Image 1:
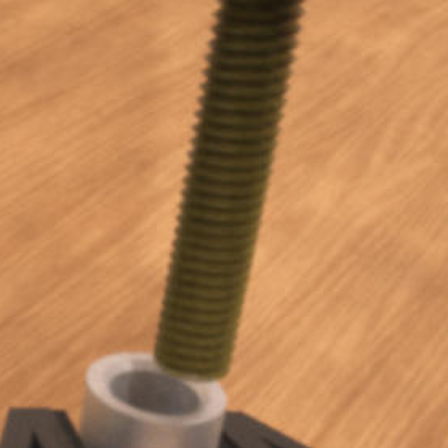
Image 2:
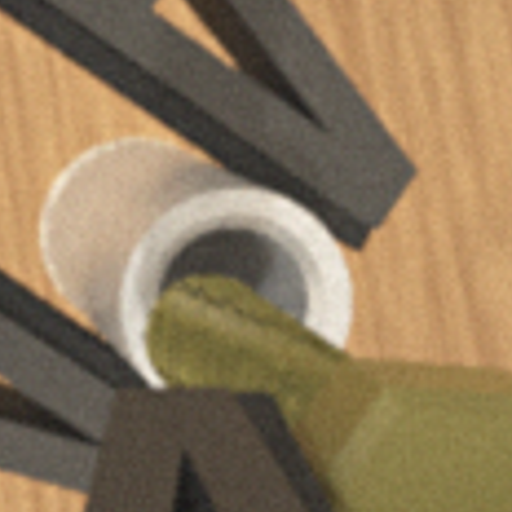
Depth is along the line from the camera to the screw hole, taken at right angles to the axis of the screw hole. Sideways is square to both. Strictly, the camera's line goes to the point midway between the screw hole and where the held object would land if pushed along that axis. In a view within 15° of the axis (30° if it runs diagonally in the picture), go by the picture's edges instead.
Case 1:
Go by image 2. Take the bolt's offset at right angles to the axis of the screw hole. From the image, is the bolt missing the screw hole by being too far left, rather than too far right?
Yes
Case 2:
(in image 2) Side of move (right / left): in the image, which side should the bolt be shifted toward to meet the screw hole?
Right
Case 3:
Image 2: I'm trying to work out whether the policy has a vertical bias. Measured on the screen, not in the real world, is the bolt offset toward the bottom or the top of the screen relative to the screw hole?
Bottom
